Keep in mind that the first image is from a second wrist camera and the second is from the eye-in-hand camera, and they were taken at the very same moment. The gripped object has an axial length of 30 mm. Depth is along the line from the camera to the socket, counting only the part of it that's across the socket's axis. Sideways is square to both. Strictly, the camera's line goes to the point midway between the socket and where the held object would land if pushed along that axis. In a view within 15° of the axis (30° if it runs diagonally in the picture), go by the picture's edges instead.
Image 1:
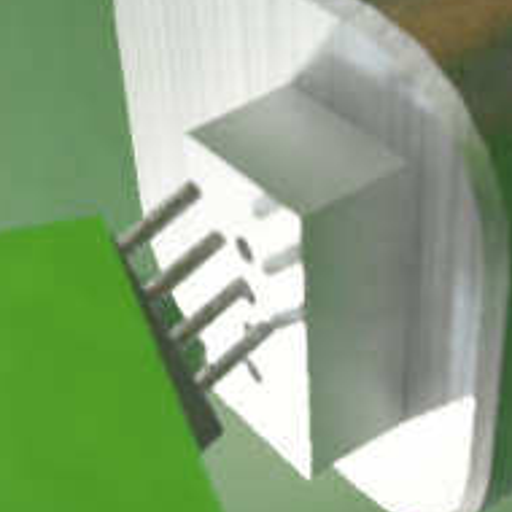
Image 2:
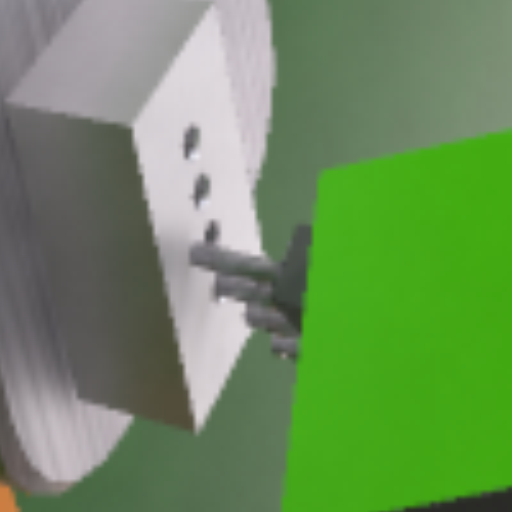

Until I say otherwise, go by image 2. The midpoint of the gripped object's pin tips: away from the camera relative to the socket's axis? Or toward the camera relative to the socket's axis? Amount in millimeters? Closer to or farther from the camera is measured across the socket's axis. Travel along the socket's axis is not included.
away, 4 mm

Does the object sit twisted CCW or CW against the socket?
It sits twisted 22° CCW.

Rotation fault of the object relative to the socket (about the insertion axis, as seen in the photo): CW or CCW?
CCW

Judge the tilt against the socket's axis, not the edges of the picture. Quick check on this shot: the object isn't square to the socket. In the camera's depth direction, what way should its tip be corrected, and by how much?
Toward the camera, 12°

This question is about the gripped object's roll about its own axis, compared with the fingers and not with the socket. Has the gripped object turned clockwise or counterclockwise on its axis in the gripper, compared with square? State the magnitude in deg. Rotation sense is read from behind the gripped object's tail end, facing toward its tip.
counterclockwise, 22°

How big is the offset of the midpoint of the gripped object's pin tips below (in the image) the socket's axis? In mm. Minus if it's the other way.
+4

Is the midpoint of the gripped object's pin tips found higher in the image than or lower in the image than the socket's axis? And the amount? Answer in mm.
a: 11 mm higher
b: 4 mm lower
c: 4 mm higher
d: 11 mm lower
b
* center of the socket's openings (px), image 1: (249, 313)
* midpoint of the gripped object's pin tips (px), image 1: (232, 259)
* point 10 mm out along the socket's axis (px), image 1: (118, 383)
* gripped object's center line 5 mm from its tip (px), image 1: (174, 309)
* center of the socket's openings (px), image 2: (206, 216)
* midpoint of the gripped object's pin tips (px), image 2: (237, 299)
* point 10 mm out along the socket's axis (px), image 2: (372, 251)
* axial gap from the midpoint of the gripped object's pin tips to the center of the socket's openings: 1 mm
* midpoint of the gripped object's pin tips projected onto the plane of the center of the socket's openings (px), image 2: (218, 294)
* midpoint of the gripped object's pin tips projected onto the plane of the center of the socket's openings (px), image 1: (248, 251)
